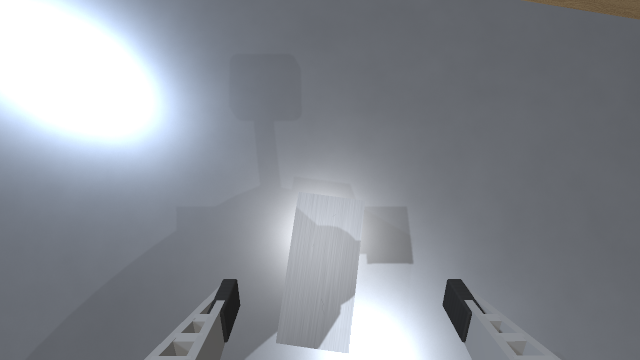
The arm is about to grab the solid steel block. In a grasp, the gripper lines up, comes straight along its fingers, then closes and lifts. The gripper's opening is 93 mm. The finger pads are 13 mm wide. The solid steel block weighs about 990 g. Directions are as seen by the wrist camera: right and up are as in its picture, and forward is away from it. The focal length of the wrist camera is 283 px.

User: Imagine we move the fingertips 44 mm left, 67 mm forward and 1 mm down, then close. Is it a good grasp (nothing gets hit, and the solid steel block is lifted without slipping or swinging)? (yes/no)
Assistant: no
